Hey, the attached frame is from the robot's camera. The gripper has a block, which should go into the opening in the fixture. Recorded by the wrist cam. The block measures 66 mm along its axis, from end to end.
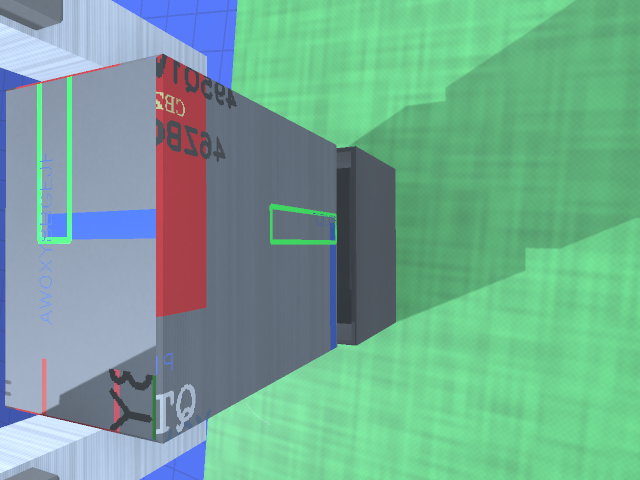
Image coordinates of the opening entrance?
(297, 245)
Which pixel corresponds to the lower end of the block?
(281, 245)
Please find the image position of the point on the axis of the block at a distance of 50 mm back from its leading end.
(151, 247)
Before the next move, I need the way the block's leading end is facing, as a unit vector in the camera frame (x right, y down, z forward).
[0.41, 0.01, 0.91]
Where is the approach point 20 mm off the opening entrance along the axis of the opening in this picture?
(262, 245)
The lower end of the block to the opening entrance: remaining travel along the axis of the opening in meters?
0.0104 m
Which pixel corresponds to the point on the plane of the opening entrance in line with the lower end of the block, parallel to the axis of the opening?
(298, 245)
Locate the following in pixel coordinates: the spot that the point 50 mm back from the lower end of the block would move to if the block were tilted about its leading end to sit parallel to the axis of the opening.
(150, 246)
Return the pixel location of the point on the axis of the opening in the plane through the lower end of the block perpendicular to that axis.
(280, 245)
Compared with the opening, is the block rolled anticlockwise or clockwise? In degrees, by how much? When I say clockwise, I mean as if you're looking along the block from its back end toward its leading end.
0°
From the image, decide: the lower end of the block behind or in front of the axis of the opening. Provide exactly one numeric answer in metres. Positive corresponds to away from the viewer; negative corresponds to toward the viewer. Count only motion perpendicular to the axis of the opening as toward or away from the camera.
-0.0003
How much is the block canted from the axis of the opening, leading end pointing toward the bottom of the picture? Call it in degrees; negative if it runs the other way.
0
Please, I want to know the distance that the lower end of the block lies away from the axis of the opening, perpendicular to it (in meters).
0.0003 m
